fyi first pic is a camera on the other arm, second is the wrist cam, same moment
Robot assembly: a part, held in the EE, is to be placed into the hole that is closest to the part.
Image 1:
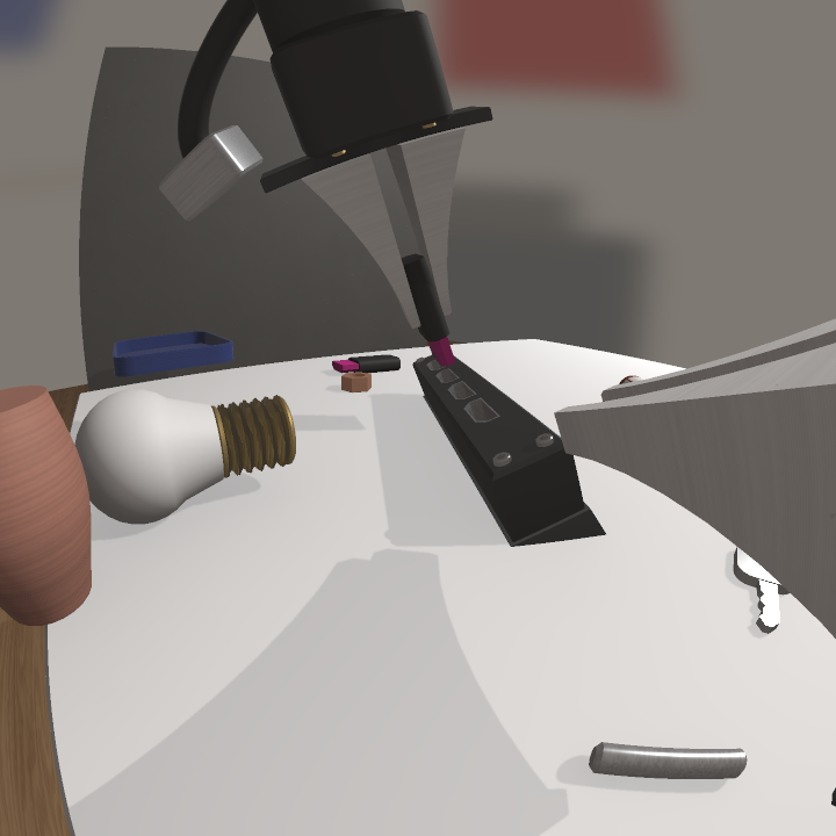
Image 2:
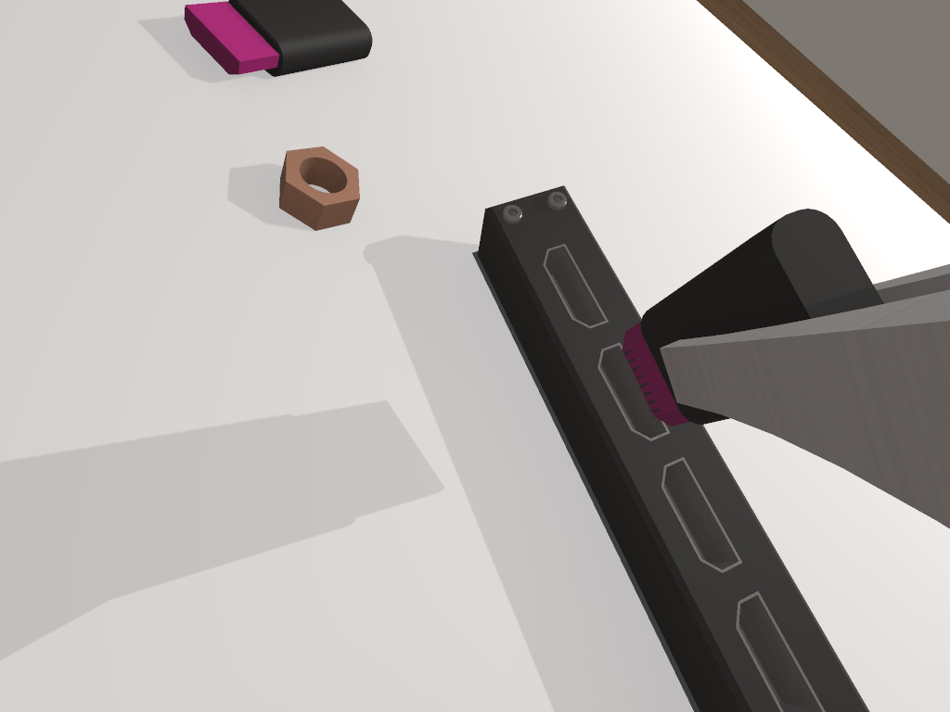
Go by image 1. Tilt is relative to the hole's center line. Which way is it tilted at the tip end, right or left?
left
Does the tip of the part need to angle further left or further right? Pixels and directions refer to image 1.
Further right
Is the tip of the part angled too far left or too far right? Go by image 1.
Too far left
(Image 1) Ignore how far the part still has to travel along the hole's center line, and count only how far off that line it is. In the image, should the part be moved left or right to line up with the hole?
Left
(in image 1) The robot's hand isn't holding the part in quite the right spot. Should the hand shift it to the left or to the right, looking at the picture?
It should shift it to the left.
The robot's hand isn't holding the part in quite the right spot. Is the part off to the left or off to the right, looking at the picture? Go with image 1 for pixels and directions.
It's off to the right.
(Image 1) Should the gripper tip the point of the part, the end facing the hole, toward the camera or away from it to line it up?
Toward the camera
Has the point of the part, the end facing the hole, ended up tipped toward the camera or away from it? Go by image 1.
Away from it
